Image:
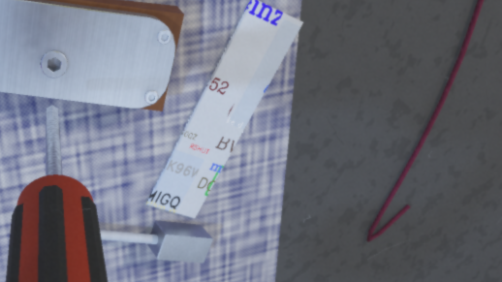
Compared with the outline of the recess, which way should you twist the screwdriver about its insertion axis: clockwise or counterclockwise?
Twist it clockwise.
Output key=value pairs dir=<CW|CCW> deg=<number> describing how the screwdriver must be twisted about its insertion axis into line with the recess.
dir=CW deg=8
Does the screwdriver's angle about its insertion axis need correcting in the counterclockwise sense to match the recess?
No.
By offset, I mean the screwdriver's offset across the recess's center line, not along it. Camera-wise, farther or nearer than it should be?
Farther
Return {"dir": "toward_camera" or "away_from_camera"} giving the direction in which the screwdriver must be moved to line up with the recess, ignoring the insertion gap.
{"dir": "toward_camera"}
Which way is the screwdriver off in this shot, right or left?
It's off to the left.
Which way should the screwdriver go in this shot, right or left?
It should go right.
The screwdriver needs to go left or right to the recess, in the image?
Right
